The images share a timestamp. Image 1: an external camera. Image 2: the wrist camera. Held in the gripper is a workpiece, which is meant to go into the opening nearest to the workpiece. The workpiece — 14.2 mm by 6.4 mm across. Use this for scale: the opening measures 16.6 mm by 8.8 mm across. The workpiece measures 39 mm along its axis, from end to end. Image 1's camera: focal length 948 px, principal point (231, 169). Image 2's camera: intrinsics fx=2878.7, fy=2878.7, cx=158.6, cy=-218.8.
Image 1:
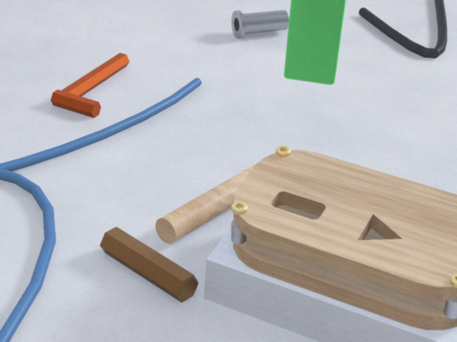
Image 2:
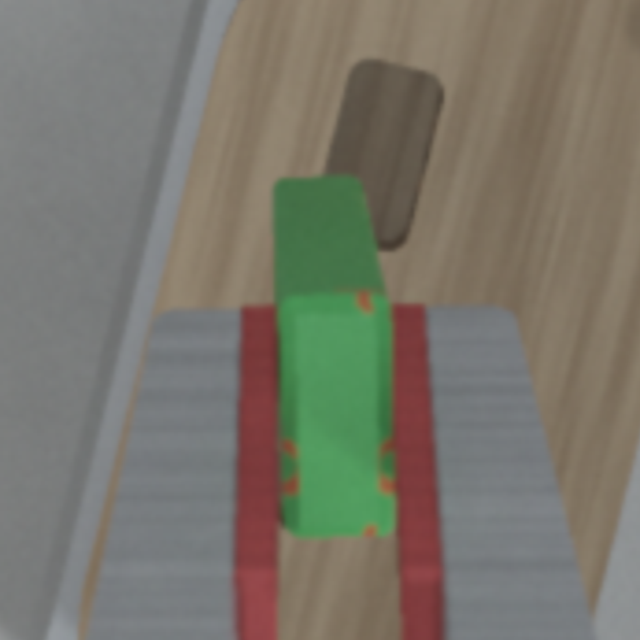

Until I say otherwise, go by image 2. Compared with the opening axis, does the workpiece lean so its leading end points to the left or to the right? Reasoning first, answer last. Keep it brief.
Leading end at (318, 273)
30 mm back along its center line: (332, 379)
If it were straight, that would be at (318, 363)
The difference has a component of 14.5 px to the right
At about 16.42 px/mm, that's 14.5 / 16.42 = 0.9 mm
Its back end leans asin(0.9 / 30) = 2° that way, so its leading end points to the left
Final answer: Left
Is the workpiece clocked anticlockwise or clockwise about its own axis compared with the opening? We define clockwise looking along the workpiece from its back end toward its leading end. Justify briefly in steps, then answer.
Across its leading end, its midline runs from (286, 273) to (351, 272)
Matched to the opening, that would run from (287, 265) to (350, 281)
So it's rolled about 15° anticlockwise
Final answer: Anticlockwise
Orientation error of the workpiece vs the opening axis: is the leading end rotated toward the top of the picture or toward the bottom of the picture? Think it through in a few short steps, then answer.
Leading end at (318, 273)
30 mm back along its center line: (332, 379)
If it were straight, that would be at (318, 363)
The difference has a component of 15.9 px toward the bottom of the picture
At about 16.35 px/mm, that's 15.9 / 16.35 = 1.0 mm
Its back end leans asin(1.0 / 30) = 2° that way, so its leading end points toward the top of the picture
Final answer: Up
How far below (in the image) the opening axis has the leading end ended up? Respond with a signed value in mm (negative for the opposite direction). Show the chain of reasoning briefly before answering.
Leading end at (318, 273), opening at (378, 155)
Gap along the axis ≈ 51.2 mm
Pushed straight in, it lands at (319, 167)
Its miss has a component of 13.3 px toward the bottom of the picture
Scale that way ≈ 11.2 px/mm
Offset = 13.3 / 11.2 = 1.2 mm
Final answer: +1.2
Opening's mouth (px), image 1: (298, 205)
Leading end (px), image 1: (309, 77)
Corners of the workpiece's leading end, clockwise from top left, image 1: (289, 70), (332, 76), (330, 85), (286, 78)
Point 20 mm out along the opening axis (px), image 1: (302, 155)
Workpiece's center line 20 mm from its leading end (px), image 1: (317, 13)
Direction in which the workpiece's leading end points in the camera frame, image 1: [-0.05, 0.80, 0.60]
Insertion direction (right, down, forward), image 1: [-0.01, 0.79, 0.61]
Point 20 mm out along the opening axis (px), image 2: (383, 189)
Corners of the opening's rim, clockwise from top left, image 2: (353, 52), (449, 77), (403, 257), (307, 232)
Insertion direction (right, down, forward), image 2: [0.06, -0.01, 1.00]
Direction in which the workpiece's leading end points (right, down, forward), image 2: [0.03, -0.05, 1.00]
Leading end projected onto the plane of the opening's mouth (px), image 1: (299, 216)
